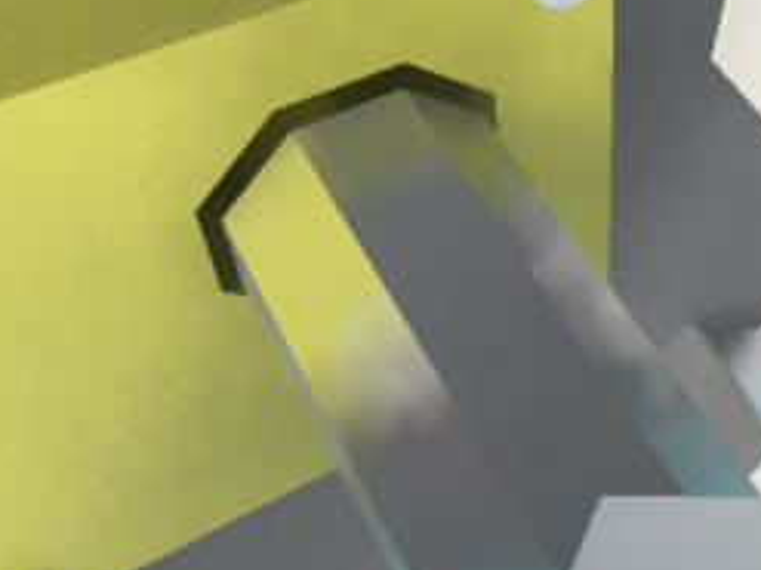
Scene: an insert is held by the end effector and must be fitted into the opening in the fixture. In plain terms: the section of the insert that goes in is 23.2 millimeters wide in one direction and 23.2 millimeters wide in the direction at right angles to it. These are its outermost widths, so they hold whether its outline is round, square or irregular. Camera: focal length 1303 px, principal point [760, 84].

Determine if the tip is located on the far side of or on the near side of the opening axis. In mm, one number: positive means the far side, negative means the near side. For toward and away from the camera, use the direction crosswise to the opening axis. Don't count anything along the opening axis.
0
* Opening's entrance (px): [360, 191]
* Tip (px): [360, 192]
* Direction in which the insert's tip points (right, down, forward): [-0.58, -0.62, 0.54]
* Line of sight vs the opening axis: 51°
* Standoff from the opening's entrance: 0 mm
